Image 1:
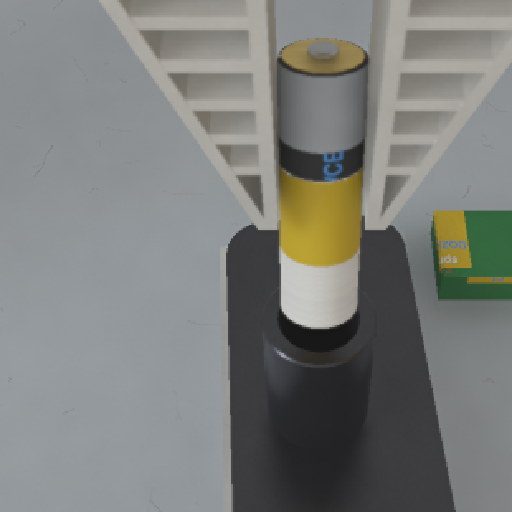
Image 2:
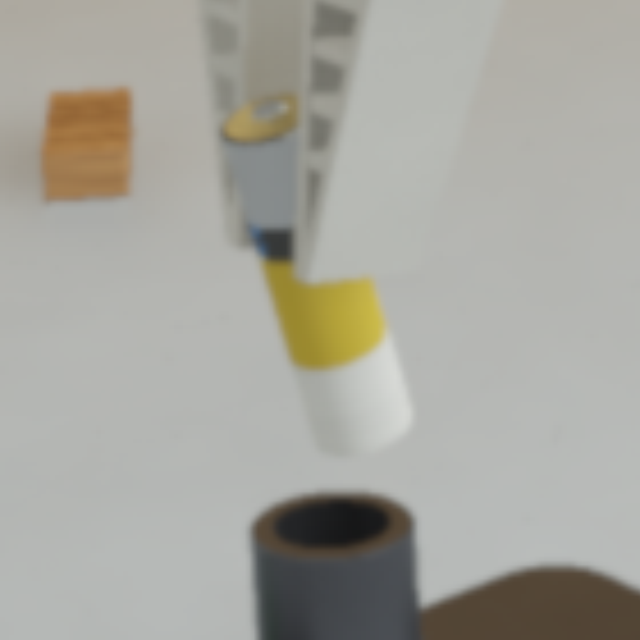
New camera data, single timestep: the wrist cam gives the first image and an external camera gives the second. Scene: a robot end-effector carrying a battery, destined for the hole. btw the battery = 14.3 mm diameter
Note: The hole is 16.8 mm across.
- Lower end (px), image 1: (319, 304)
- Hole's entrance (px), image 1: (319, 317)
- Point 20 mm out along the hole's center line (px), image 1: (320, 254)
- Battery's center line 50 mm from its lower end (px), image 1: (323, 54)
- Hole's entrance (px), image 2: (332, 523)
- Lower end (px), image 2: (363, 430)
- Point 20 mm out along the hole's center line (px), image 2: (324, 389)
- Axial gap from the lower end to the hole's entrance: 12 mm
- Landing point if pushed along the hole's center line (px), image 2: (368, 512)
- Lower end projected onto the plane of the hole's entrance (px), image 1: (318, 342)

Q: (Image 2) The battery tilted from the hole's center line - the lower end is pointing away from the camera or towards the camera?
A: Away

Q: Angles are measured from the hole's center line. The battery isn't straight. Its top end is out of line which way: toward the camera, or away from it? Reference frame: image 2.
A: toward

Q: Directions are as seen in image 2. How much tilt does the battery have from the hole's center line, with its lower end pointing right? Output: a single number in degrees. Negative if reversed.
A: 12

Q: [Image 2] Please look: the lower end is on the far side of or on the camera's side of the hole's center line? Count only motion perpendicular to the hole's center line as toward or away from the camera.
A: Far side

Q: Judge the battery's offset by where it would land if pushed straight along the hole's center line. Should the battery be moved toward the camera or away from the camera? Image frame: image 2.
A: toward the camera
